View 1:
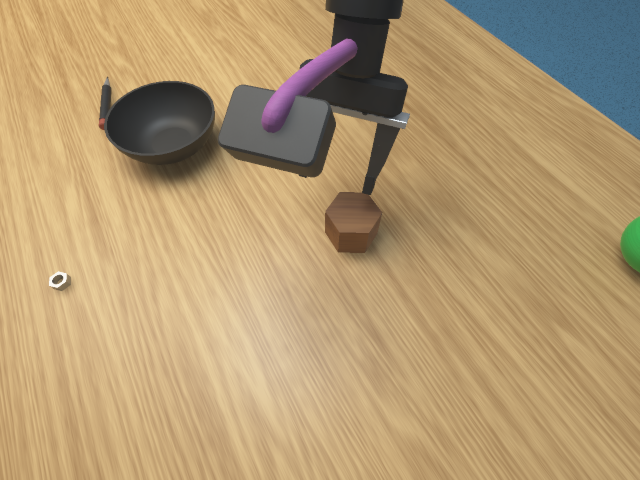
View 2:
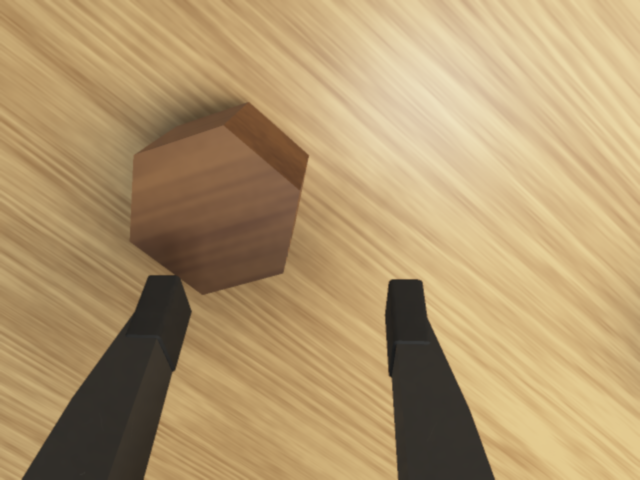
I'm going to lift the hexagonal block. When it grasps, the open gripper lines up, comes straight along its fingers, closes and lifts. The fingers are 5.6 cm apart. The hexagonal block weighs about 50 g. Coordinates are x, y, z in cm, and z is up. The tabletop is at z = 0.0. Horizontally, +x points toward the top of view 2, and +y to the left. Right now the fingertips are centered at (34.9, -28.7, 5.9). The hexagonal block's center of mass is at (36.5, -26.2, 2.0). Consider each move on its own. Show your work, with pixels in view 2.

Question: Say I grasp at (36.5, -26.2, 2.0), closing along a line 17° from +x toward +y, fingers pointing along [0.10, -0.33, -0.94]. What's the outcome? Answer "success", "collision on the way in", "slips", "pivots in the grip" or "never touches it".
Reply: Open fingertips: (193, 114) and (253, 265)
Their height above the table: 2.0 cm
Way in: clear.
The fingers overlap it by 2.3 cm from their tips.
Width at the pads: 4.9 cm
Once gripped, the pads press on it head-on.
Weight: about 50 g
Center of mass: (226, 195)
The pads can hold that.
Answer: success

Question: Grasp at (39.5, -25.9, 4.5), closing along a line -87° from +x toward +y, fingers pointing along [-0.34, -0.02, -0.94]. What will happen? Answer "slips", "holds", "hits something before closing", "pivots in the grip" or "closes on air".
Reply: Open fingertips: (82, 125) and (286, 114)
Their height above the table: 4.5 cm
Way in: clear.
Between the pads: nothing. They close 0.6 cm short of it.
Answer: closes on air
